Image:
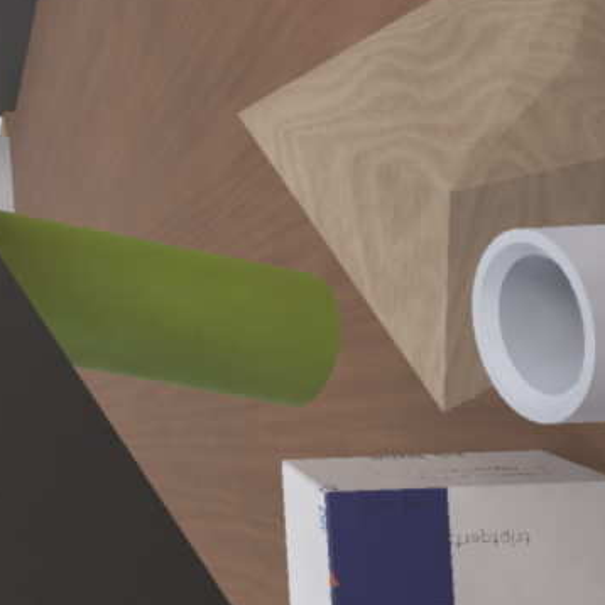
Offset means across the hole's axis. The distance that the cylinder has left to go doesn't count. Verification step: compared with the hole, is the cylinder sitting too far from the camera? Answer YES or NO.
YES

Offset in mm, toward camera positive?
-1.5 mm

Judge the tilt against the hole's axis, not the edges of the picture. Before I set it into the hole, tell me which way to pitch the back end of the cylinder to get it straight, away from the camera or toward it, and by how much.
Away from the camera by 12°

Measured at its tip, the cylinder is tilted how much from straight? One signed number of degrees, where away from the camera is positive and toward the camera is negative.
+12°

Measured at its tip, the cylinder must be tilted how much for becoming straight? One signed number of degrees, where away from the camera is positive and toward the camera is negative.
-12°

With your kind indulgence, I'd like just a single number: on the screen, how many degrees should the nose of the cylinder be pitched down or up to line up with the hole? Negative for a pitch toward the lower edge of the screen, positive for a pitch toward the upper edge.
+12°

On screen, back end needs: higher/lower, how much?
Lower, 12°
